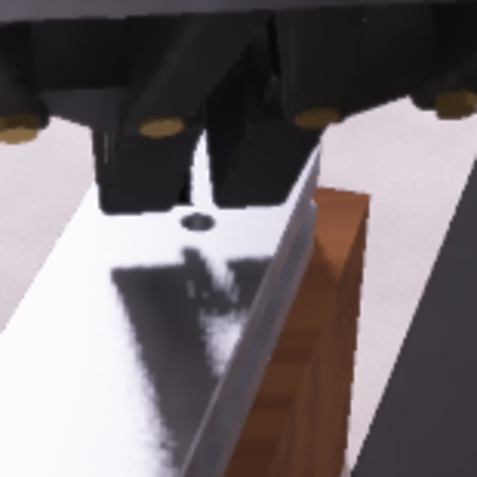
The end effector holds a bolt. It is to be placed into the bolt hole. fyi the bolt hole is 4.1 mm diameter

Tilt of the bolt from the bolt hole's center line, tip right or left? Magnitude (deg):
Can't tell exactly from this view: probably between 6° left and 29° right. A closer look or another angle would help.

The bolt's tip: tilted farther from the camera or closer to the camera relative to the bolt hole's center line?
Closer

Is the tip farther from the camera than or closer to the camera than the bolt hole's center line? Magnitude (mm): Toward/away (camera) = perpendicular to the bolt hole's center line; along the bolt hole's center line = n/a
3 mm closer

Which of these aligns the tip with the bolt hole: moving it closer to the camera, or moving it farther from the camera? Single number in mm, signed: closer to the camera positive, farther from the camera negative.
-3

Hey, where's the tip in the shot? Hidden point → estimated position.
(182, 206)

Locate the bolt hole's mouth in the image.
(198, 222)

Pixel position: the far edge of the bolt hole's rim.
(198, 214)

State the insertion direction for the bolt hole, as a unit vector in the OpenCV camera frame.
[-0.03, 0.79, 0.61]

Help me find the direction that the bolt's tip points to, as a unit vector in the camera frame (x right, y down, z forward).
[-0.01, 1.00, 0.09]

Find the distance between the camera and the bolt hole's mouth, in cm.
24.8 cm

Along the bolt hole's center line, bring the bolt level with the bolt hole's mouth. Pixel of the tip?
(182, 232)

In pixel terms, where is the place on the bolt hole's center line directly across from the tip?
(199, 196)
